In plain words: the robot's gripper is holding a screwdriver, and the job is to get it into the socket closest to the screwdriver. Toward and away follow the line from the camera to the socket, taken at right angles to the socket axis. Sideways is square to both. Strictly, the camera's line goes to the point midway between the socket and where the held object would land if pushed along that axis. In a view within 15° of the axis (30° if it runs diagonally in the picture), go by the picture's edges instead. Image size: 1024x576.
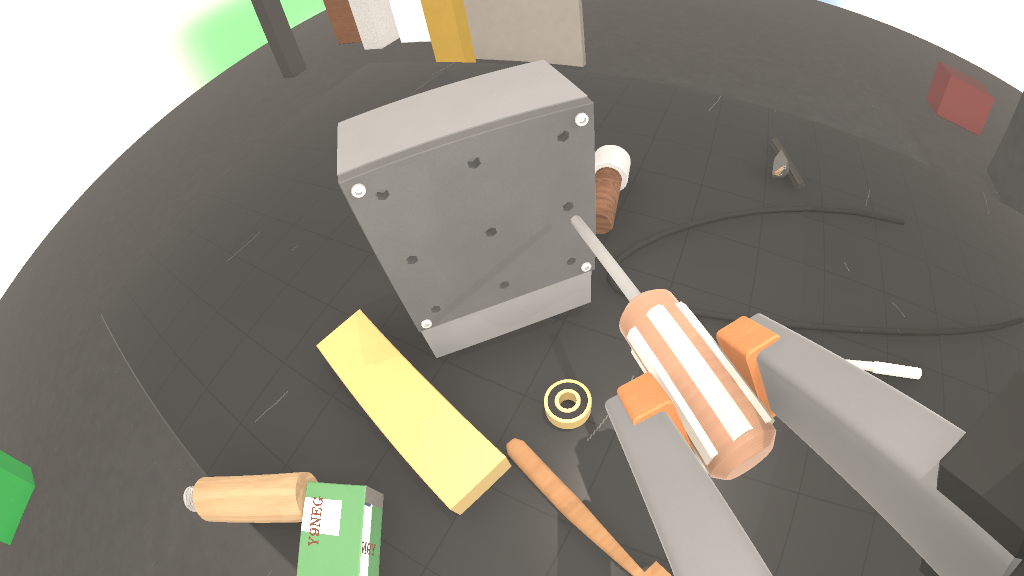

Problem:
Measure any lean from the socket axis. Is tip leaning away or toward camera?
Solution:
away
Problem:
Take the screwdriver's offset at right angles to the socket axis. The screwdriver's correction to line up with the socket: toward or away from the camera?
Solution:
Toward
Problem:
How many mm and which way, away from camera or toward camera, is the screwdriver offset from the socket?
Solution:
1.4 mm away from the camera.
